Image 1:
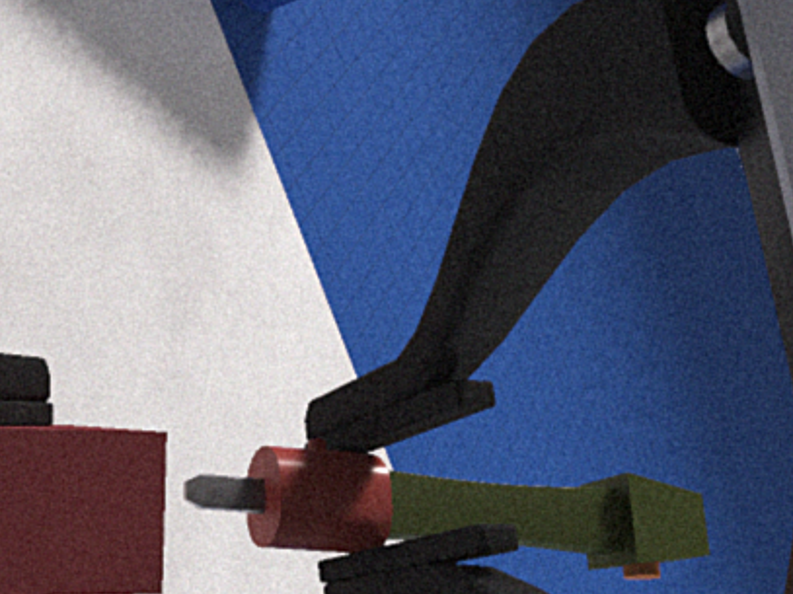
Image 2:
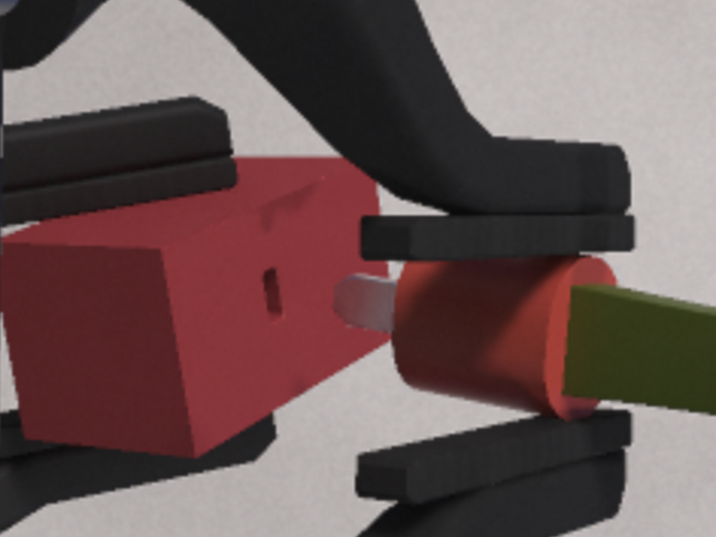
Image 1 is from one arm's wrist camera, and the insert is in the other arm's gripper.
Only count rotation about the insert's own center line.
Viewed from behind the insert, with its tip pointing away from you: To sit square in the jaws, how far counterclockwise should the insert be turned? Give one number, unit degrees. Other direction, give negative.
0
